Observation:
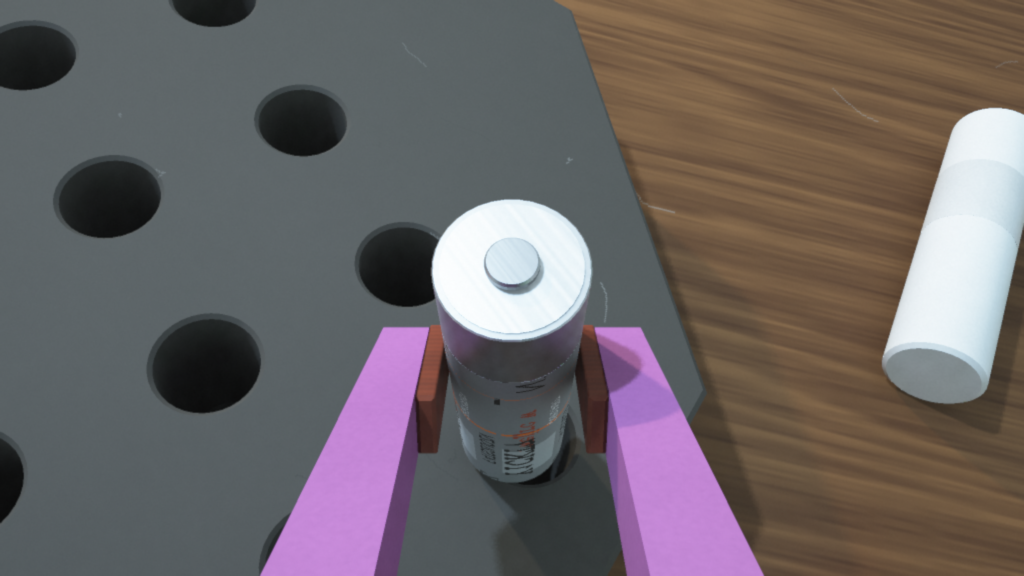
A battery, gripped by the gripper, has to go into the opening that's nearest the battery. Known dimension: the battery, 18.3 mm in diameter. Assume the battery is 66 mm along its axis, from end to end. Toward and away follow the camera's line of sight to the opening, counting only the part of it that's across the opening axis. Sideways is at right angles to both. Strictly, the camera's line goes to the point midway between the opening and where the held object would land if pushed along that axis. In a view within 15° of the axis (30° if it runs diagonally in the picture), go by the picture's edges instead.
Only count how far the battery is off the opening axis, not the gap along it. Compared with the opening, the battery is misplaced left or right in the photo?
Left

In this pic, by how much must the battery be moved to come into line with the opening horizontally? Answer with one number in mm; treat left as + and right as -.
-2.7 mm

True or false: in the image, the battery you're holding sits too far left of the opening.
True

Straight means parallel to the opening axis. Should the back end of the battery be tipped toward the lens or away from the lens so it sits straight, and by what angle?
Away from the lens, 7°

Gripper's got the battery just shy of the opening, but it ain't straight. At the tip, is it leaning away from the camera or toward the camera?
Away

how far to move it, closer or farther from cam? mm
farther, 2.8 mm

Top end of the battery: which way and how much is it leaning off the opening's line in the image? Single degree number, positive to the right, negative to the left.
-7°

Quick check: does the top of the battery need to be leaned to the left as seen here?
No.

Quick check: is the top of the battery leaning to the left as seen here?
Yes.
